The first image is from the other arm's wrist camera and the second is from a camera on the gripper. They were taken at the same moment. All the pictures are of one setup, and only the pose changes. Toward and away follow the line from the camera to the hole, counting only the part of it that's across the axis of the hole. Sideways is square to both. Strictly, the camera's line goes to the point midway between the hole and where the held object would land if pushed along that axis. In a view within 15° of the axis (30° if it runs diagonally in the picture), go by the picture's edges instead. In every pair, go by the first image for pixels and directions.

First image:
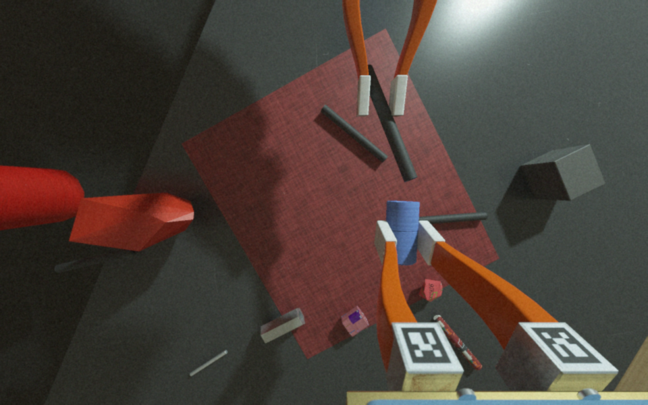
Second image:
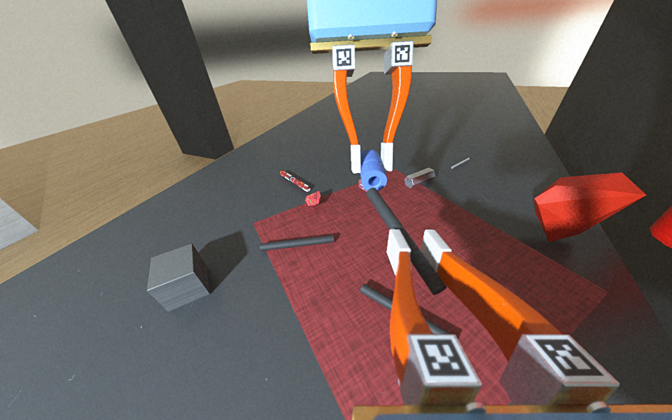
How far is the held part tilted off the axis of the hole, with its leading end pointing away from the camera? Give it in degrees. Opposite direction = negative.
-3
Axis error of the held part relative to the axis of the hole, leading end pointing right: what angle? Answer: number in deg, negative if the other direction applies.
+23
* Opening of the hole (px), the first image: x=402, y=201
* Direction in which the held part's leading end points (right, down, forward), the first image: [0.32, 0.94, -0.12]

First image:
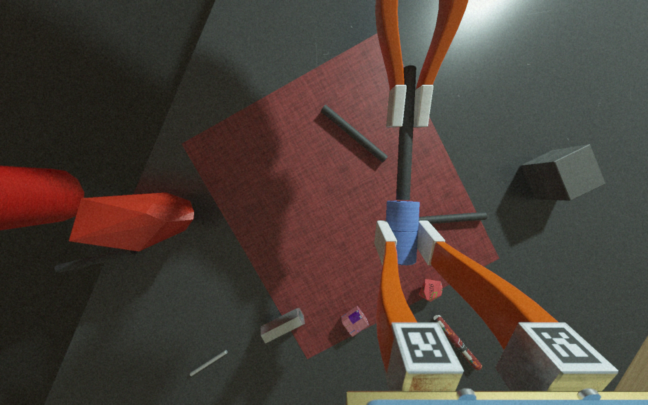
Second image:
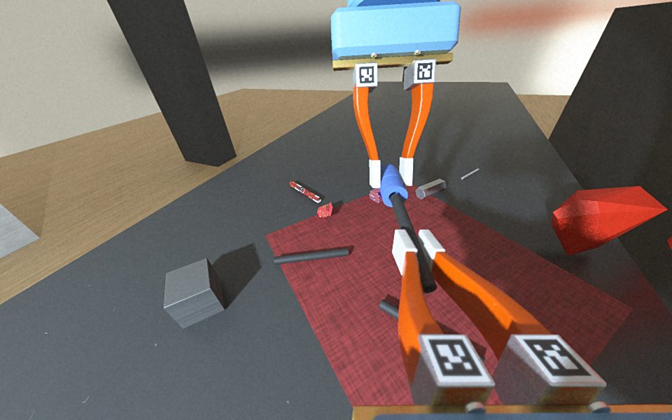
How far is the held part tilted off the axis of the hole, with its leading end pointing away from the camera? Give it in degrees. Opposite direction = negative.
0
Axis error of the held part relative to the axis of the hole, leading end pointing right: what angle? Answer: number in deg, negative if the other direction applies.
0
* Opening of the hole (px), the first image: x=402, y=201
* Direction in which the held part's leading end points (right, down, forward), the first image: [-0.03, 1.00, 0.06]
